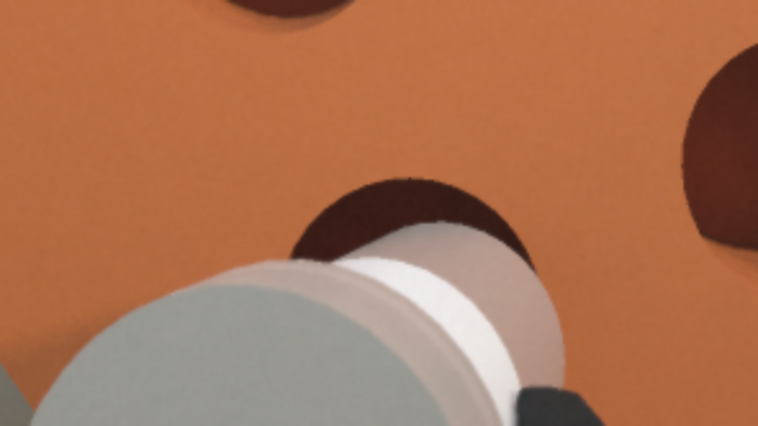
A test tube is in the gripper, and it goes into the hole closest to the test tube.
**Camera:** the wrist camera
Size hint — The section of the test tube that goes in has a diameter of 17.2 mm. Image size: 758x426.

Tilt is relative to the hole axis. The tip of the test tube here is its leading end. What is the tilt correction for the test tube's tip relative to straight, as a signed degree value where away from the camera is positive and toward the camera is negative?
-8°

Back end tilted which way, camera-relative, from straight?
Toward the camera.

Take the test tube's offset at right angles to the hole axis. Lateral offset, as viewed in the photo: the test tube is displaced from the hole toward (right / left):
Right

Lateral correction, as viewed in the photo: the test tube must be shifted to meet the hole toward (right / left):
Left

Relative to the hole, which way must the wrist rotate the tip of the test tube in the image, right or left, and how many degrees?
Left, 12 degrees

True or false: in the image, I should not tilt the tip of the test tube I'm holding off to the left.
False

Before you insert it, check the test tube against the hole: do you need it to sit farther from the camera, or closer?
Closer

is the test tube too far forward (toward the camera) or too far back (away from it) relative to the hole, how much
too far back, 1.4 mm

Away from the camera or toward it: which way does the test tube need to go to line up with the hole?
toward
